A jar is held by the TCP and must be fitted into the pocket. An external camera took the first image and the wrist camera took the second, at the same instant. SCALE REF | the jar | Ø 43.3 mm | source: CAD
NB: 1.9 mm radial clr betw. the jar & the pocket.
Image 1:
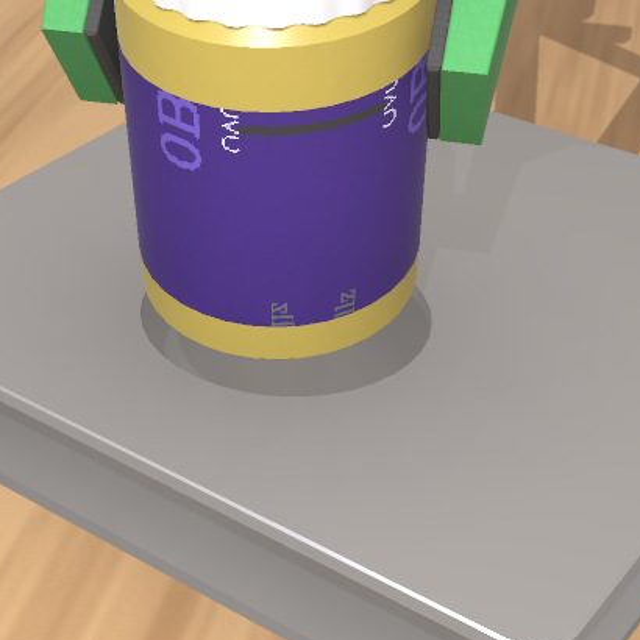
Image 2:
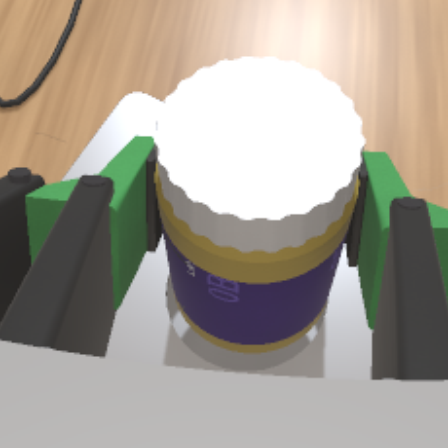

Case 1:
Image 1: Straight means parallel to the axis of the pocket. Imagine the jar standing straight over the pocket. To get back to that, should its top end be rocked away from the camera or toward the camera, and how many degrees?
Away from the camera, 9 degrees.
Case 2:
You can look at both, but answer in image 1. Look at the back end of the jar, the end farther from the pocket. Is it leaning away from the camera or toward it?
Toward it
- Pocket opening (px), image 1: (285, 310)
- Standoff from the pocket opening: 7.1 mm
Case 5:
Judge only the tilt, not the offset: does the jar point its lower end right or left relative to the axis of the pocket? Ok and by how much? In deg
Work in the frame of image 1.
3° right
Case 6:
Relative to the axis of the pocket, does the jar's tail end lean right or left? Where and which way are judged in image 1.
Left
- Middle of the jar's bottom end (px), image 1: (279, 274)
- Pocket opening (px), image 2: (247, 291)
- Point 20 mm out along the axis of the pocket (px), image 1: (291, 201)
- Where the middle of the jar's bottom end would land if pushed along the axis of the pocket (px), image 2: (251, 290)
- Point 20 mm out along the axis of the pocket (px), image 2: (245, 271)
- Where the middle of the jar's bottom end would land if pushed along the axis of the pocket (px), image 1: (277, 311)
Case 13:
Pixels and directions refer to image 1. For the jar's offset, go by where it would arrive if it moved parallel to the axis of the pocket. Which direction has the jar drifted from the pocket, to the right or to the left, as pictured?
It has drifted to the left.
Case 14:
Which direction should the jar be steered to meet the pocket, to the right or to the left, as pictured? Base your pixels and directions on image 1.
It should be steered to the right.
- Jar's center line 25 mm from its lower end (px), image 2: (253, 240)
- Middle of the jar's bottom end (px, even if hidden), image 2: (251, 283)
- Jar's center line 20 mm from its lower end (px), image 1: (277, 171)
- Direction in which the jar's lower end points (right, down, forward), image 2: [-0.03, 0.69, 0.72]
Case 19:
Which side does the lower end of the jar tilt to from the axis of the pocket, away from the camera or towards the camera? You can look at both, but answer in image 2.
Towards
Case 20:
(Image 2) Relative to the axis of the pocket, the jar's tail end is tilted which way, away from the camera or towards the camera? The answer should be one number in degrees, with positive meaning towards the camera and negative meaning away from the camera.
-9
